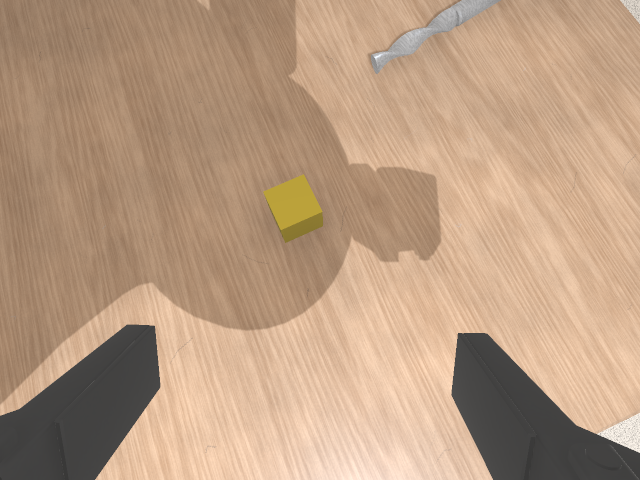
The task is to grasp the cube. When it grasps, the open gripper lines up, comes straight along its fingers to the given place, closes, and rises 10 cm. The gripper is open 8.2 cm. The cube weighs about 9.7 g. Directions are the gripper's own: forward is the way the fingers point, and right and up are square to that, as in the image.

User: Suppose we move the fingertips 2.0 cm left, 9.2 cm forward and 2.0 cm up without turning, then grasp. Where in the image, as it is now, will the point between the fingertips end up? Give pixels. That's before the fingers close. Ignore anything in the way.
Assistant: (276, 224)

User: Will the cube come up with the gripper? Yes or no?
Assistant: Yes

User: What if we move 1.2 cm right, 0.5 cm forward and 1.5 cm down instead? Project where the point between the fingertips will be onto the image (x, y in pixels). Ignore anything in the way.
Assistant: (345, 396)

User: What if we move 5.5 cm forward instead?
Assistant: (313, 290)

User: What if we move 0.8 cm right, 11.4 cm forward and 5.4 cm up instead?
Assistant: (334, 154)

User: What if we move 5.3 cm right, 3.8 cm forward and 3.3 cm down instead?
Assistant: (445, 388)

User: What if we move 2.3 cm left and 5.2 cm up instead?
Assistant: (212, 168)

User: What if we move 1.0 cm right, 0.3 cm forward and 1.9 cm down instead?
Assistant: (337, 412)

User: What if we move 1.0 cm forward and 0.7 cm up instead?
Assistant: (307, 321)

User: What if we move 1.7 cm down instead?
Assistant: (304, 412)
